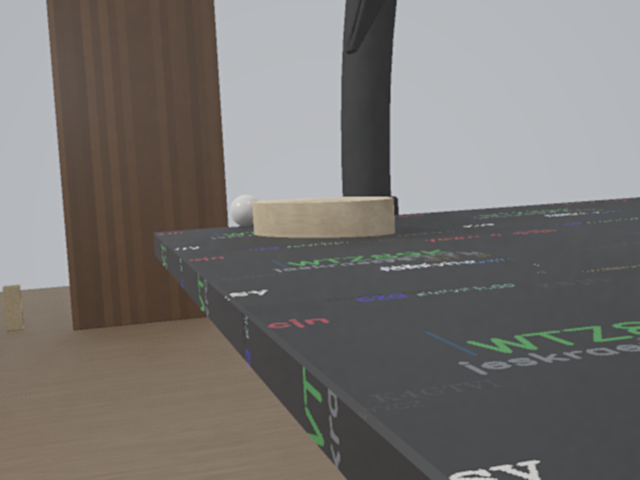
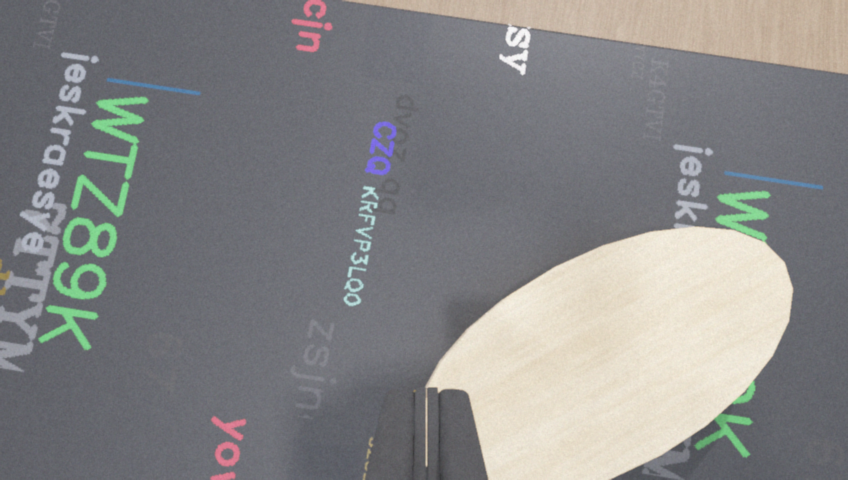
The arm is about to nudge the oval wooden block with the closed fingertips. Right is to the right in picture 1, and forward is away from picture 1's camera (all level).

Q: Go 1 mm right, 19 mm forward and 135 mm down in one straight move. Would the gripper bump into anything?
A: No.
